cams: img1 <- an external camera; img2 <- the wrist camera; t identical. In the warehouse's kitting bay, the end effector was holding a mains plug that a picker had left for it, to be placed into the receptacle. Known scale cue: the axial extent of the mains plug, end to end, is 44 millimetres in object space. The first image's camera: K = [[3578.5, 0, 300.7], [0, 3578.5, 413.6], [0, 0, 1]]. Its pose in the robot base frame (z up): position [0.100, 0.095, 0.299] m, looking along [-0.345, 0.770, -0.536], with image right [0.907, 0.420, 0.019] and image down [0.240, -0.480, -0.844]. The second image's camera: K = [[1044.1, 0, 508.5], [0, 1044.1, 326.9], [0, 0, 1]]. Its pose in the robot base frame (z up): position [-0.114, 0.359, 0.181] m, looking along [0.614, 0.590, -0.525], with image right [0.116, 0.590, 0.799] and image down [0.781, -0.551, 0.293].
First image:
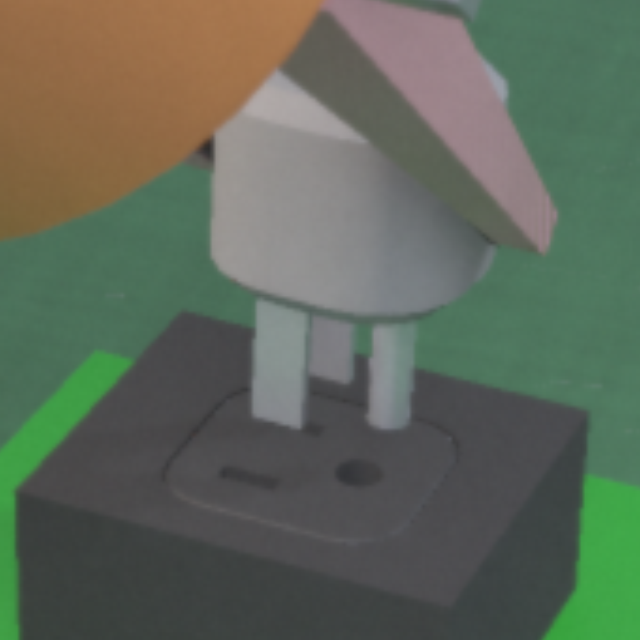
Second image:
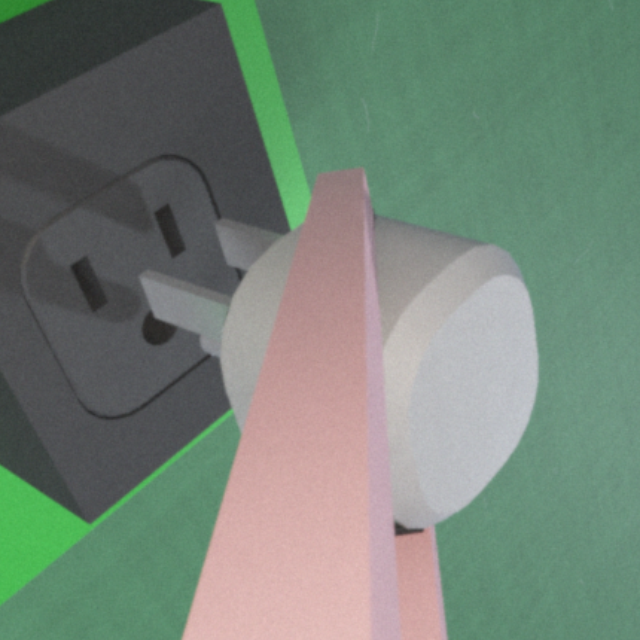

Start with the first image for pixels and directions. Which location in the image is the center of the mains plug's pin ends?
(342, 410)
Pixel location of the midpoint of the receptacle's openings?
(312, 461)
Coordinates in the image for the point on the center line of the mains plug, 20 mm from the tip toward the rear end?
(351, 256)
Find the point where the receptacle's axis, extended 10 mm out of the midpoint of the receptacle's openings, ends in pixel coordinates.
(314, 388)
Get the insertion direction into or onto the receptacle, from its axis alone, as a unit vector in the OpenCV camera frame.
[-0.02, 0.84, 0.54]
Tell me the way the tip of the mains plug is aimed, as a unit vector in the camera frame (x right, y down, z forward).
[-0.05, 0.88, 0.48]
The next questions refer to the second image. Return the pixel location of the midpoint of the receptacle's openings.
(145, 289)
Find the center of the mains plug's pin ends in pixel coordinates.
(198, 298)
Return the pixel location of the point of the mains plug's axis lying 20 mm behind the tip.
(315, 338)
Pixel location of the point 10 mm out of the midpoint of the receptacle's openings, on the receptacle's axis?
(195, 311)
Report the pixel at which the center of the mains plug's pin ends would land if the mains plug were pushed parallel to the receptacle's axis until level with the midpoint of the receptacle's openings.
(172, 287)
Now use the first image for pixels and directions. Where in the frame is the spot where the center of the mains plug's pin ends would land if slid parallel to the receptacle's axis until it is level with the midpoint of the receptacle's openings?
(341, 450)
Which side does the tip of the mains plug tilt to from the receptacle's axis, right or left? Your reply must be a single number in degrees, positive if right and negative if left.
-2
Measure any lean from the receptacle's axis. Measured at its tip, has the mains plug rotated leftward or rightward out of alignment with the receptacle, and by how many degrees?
Leftward, 2°
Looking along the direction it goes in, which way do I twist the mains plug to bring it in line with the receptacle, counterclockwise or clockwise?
Twist it 2° counterclockwise.
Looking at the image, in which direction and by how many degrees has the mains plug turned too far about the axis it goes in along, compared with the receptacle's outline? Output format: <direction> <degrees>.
clockwise 2
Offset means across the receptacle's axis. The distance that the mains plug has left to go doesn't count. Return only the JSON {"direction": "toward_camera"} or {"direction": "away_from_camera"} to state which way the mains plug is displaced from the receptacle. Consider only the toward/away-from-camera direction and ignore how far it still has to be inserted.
{"direction": "away_from_camera"}
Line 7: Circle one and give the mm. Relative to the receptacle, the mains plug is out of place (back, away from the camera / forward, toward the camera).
Back, away from the camera, 2.5 mm
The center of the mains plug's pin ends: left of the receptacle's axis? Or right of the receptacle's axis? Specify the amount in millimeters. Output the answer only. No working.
3.3 mm right
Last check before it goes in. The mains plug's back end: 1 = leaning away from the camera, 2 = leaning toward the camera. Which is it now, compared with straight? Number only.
1
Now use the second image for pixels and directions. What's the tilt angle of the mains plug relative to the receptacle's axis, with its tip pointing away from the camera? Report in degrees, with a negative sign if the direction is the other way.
-2
